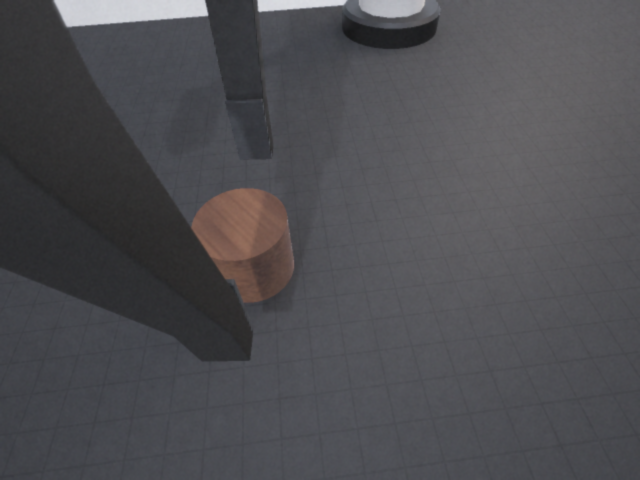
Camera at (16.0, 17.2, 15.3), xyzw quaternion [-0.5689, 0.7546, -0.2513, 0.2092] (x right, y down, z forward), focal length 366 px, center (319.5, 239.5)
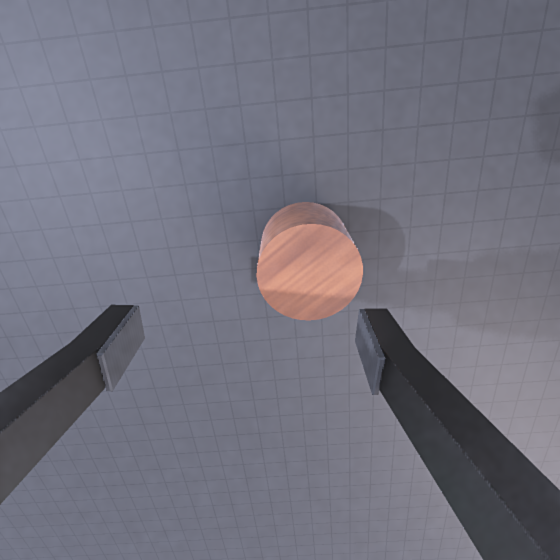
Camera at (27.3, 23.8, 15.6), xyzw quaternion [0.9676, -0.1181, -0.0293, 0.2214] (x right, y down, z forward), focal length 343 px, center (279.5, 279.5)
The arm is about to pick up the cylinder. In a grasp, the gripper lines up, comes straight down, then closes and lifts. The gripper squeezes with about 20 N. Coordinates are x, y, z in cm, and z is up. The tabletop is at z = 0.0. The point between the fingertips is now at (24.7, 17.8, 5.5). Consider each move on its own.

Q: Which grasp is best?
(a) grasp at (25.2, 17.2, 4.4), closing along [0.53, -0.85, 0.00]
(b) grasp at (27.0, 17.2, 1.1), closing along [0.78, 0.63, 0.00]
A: (b)
